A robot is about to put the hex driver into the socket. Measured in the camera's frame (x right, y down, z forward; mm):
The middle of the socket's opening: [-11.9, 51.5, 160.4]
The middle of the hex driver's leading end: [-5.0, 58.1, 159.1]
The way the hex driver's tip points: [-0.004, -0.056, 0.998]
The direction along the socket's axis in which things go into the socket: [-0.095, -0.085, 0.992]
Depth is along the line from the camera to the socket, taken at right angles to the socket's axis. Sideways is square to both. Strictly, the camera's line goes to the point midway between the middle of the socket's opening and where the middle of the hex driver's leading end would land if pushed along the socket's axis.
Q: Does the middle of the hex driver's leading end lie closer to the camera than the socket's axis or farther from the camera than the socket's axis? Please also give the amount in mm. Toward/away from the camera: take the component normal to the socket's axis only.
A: Farther, 7 mm
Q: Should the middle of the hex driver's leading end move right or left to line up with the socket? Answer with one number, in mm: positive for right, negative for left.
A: -6
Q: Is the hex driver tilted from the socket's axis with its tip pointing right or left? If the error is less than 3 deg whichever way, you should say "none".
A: Right
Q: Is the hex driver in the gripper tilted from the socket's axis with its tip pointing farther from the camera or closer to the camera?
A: Farther
